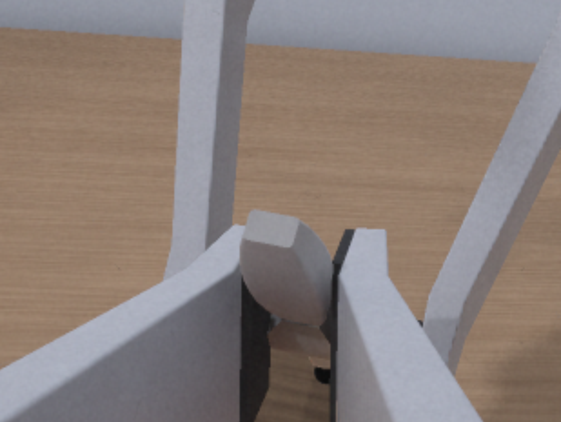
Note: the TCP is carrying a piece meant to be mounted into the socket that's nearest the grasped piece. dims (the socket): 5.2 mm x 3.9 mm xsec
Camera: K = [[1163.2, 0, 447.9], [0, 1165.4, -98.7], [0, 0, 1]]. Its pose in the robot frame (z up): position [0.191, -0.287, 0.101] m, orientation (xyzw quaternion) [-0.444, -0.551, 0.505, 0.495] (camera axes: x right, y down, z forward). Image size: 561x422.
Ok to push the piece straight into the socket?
Yes. It's lined up and straight, so guide it straight in.

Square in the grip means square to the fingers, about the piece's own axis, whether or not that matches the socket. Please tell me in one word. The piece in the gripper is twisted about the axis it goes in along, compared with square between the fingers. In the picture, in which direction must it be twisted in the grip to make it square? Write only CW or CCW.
CCW

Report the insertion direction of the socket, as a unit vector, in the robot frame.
[-0.82, -0.03, -0.57]

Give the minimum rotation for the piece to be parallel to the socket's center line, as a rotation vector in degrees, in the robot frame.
[0, 0, 0]
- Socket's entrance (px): x=330, y=371
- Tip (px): x=323, y=357
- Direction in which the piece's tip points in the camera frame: [0.02, 0.57, 0.82]
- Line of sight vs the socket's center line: 14°

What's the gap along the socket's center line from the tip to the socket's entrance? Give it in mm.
Hard to tell when looking along the axis: about 0 to 19 mm. A look from the side would help.
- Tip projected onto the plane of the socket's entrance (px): x=329, y=371
